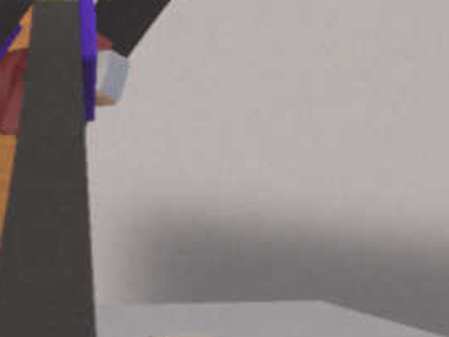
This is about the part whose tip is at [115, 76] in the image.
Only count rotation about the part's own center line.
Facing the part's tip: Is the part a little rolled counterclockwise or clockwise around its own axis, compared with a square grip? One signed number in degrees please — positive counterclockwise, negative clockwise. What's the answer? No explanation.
+16
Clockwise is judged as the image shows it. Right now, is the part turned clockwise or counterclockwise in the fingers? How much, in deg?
Counterclockwise, 16°
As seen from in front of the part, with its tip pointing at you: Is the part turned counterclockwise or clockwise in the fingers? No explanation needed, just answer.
Counterclockwise
